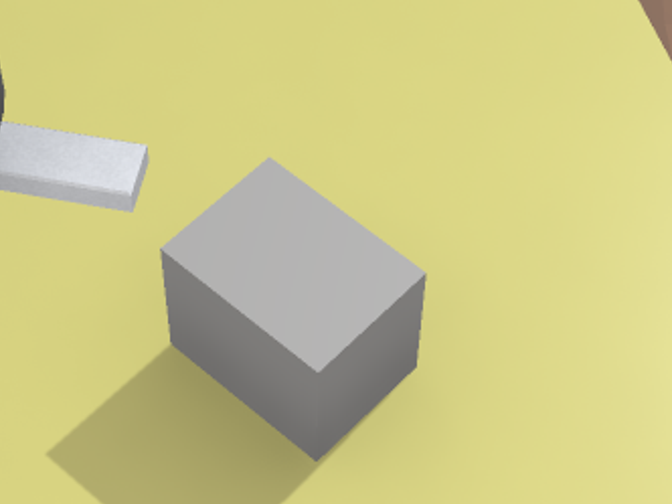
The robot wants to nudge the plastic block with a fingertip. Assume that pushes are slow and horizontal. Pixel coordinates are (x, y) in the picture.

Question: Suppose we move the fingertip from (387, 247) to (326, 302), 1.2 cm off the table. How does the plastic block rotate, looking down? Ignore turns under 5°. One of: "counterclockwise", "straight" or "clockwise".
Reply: straight
